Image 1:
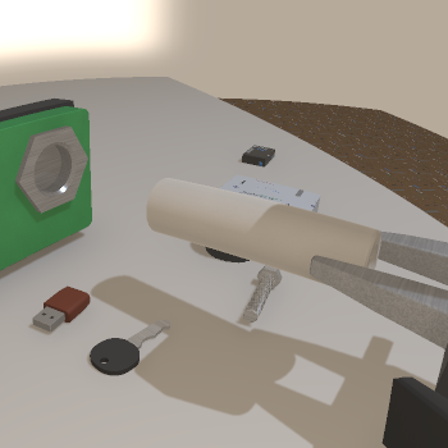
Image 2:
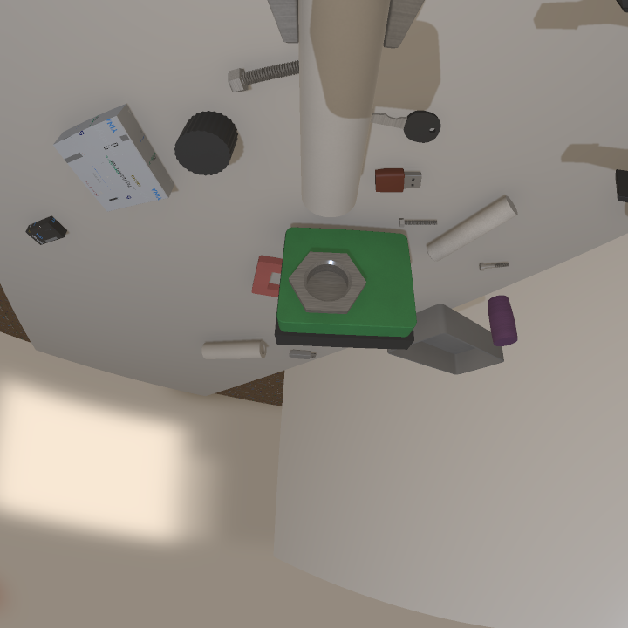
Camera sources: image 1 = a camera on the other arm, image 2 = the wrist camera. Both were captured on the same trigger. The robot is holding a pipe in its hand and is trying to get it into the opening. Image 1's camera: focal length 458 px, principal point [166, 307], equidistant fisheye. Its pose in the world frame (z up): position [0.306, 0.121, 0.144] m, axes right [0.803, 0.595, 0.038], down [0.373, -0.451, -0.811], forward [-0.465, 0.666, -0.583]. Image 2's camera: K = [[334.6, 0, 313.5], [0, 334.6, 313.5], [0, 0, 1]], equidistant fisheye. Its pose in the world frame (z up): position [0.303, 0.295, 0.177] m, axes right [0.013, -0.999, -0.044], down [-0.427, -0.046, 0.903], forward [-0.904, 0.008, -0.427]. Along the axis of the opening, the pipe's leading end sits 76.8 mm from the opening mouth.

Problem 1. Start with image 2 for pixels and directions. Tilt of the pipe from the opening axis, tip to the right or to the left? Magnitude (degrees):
0.5° left
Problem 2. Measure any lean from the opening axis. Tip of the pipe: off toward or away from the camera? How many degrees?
Away, 4.0°
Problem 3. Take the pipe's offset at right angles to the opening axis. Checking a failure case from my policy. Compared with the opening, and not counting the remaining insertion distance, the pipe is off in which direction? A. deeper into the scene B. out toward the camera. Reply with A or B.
A
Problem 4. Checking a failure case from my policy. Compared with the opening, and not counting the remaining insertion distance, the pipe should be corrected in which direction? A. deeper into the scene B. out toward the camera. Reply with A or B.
B
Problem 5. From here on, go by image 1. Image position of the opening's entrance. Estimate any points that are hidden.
[55, 169]
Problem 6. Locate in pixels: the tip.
[163, 205]
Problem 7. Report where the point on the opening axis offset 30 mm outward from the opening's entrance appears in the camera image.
[91, 179]
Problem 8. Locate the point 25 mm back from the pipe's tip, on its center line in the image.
[206, 216]
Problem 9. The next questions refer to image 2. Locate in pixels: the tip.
[329, 196]
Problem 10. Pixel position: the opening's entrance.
[327, 280]
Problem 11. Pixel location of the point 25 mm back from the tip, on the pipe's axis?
[331, 160]
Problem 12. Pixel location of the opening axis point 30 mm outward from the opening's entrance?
[330, 254]
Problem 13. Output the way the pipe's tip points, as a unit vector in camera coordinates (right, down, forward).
[-0.01, 0.36, 0.93]
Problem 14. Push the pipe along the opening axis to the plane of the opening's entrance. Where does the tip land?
[323, 275]
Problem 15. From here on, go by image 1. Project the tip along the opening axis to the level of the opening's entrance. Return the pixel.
[59, 173]
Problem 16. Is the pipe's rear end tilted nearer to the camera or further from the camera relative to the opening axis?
nearer
